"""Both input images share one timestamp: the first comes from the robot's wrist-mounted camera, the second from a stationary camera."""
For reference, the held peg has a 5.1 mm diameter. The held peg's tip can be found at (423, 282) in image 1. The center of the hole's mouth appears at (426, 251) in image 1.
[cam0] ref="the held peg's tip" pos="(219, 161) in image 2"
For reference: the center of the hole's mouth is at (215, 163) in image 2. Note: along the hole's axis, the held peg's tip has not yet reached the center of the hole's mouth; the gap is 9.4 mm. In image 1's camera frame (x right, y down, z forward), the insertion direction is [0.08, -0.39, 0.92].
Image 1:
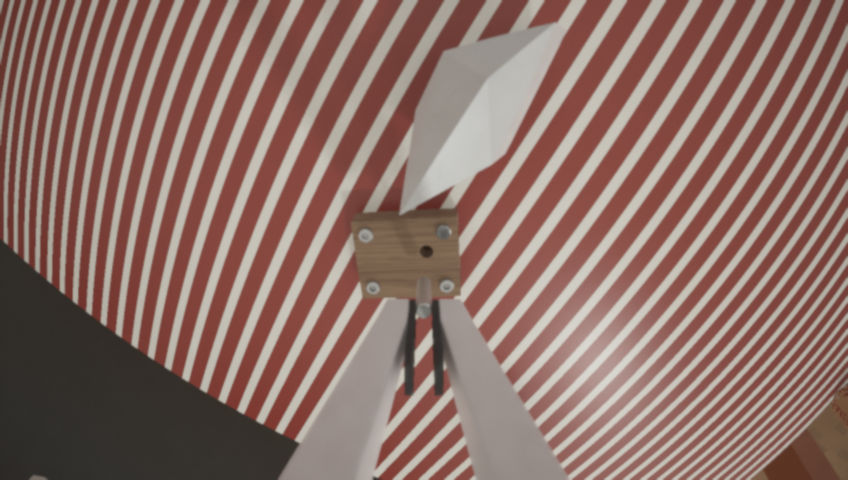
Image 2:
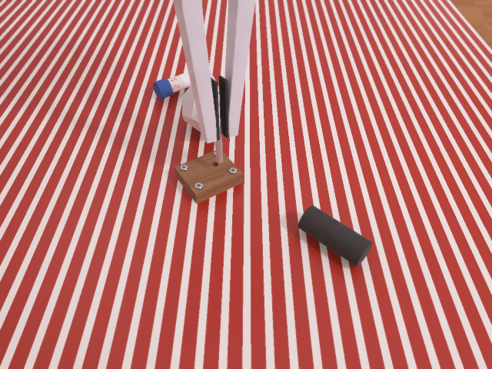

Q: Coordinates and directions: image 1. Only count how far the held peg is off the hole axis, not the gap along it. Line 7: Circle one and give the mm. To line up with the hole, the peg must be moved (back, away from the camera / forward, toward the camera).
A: Forward, toward the camera, 8 mm

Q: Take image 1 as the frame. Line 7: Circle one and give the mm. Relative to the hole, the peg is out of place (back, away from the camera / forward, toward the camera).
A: Back, away from the camera, 8 mm

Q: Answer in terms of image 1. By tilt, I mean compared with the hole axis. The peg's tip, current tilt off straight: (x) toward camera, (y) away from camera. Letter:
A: y

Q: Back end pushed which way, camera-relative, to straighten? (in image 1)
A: Away from the camera.

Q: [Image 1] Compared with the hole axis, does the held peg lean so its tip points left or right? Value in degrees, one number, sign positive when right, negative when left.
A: -3

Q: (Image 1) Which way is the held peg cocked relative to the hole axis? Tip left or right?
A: Left

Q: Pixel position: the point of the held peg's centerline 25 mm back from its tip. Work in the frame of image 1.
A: (423, 307)

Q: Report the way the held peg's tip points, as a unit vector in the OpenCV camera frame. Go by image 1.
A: [0.00, -0.23, 0.97]

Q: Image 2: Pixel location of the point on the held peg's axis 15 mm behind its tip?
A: (218, 144)

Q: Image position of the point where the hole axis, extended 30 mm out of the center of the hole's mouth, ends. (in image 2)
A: (213, 133)

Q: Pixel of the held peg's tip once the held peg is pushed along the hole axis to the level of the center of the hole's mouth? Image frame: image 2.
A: (219, 170)

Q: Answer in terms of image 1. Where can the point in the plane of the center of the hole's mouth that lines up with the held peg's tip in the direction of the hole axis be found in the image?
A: (425, 271)
